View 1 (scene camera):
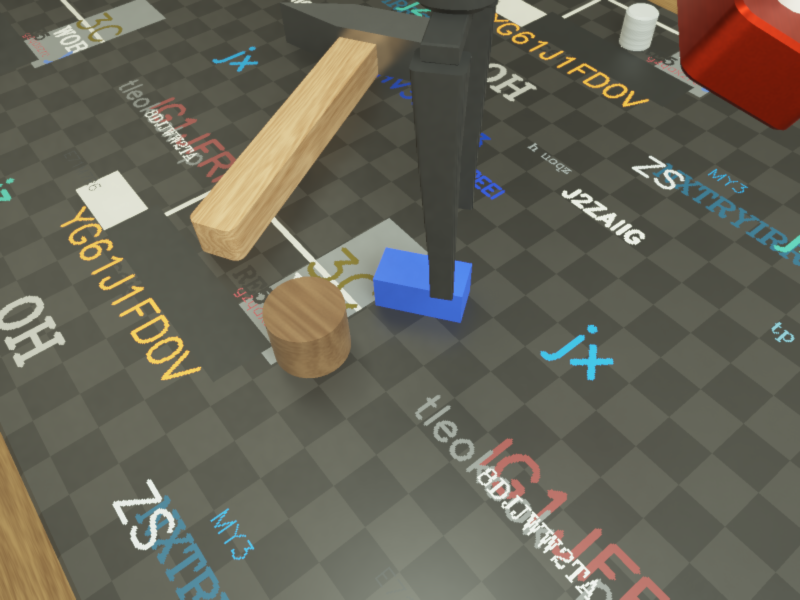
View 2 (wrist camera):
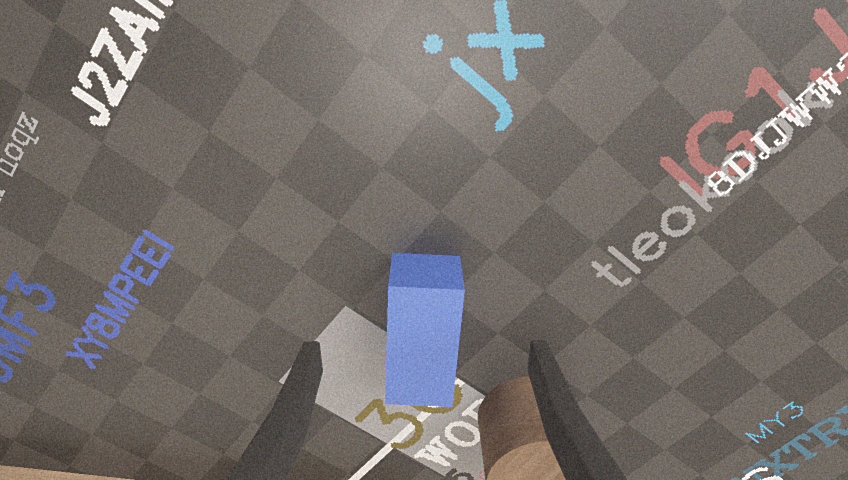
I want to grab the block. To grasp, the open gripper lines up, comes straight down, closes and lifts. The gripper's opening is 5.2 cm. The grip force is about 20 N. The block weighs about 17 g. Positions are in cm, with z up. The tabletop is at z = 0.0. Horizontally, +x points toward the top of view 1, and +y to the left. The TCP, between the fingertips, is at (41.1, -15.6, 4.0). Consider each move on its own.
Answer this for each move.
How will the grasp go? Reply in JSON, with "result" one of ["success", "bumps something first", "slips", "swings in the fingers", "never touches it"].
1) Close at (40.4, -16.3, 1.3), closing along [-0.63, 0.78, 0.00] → {"result": "slips"}
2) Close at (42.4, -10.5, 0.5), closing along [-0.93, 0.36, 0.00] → {"result": "bumps something first"}
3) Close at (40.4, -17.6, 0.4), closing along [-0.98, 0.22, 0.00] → {"result": "never touches it"}
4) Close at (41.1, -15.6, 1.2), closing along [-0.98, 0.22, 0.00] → {"result": "success"}
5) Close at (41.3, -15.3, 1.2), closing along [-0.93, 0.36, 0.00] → {"result": "success"}
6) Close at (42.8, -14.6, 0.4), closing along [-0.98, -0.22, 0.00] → {"result": "bumps something first"}
